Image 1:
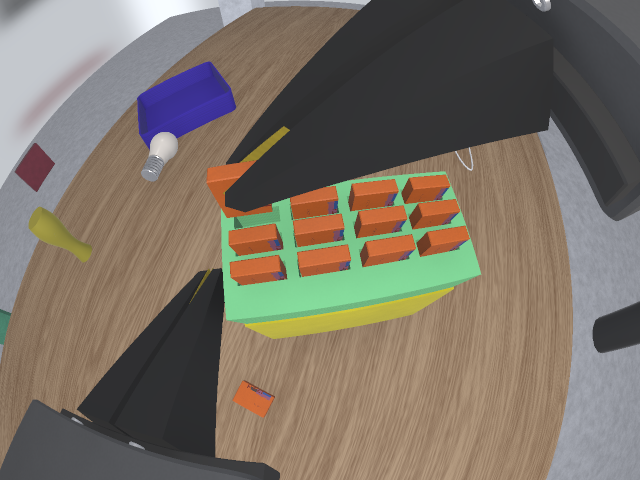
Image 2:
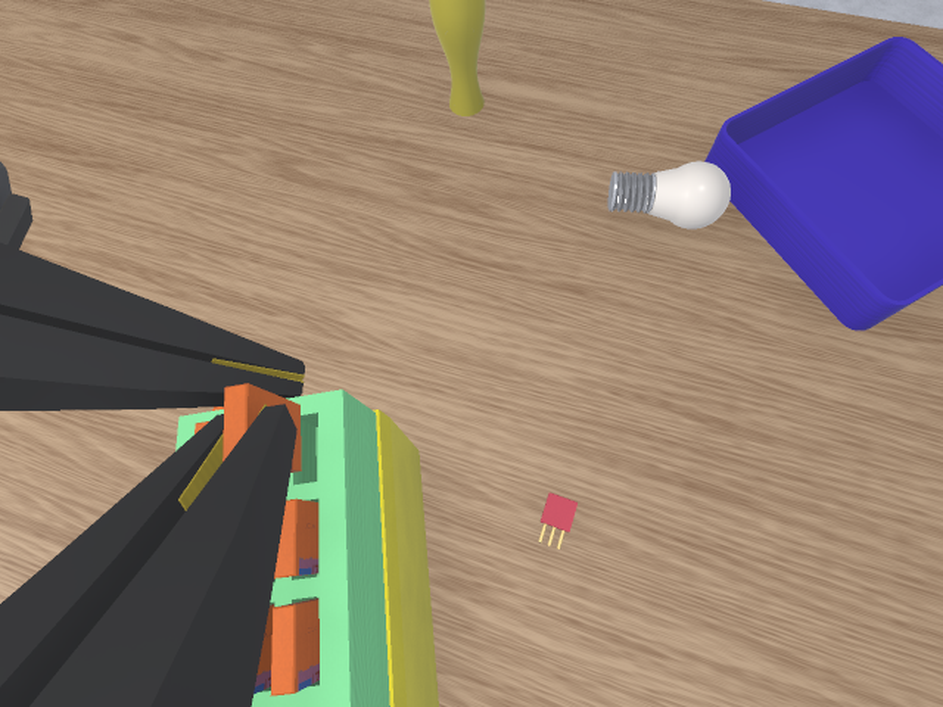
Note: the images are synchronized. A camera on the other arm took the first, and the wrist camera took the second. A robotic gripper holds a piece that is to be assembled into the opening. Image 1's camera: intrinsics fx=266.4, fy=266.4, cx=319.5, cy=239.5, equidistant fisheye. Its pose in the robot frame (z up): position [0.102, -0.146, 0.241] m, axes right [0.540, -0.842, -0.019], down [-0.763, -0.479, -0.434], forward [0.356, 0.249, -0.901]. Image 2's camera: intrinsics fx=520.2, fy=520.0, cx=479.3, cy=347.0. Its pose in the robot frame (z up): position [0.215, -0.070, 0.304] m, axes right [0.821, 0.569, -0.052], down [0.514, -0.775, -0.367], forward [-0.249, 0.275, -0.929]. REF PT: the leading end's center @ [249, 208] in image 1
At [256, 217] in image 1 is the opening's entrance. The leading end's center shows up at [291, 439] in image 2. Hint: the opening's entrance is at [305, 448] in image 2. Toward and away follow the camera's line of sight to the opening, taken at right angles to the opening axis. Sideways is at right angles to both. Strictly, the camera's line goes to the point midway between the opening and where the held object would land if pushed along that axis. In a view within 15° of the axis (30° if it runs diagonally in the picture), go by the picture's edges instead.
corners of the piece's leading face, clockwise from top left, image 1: [227, 206], [270, 200], [271, 211], [228, 217]
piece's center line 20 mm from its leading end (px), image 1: [240, 186]
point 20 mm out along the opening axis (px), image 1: [246, 197]
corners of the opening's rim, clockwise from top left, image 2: [294, 416], [318, 412], [318, 481], [293, 485]
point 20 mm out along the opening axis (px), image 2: [276, 436]
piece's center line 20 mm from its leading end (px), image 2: [257, 429]
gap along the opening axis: 10.0 mm
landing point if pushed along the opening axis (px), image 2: [305, 444]
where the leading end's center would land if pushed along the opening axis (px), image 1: [254, 217]
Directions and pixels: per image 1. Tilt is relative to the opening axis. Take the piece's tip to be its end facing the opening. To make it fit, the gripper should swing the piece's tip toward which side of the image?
Right
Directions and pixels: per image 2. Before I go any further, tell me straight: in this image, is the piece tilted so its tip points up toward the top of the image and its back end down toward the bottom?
Yes
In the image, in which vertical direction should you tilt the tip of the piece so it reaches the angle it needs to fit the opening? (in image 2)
Down
